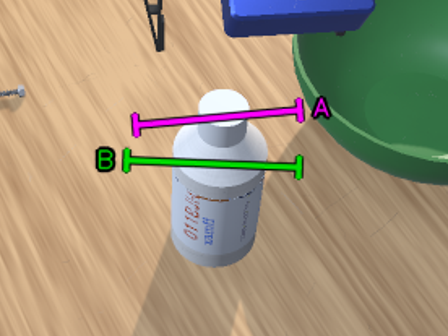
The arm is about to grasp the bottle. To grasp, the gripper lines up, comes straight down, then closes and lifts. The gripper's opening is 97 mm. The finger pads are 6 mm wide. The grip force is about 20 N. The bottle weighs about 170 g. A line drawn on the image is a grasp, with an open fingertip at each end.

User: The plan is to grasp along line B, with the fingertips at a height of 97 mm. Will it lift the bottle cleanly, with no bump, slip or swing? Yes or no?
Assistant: No
